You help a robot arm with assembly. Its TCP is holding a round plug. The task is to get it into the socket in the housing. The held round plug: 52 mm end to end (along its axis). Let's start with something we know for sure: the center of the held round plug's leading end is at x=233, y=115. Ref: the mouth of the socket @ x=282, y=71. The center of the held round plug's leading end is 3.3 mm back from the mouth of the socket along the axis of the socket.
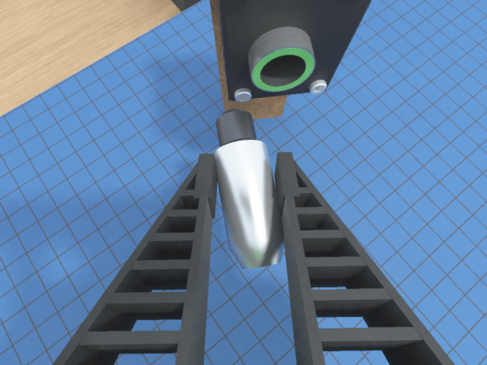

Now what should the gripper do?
Tilt the round plug's rear end 3° left, pivoting on its tip. Shift the round plug 18.3 mm right and 14.1 mm to the near side. Then slide it straight in.
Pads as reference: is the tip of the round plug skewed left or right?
Left
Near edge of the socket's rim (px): x=283, y=55
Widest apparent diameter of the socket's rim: 47 px
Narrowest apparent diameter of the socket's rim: 30 px
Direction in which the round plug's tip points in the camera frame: [-0.18, -0.95, 0.24]
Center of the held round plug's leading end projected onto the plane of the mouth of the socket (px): x=232, y=107
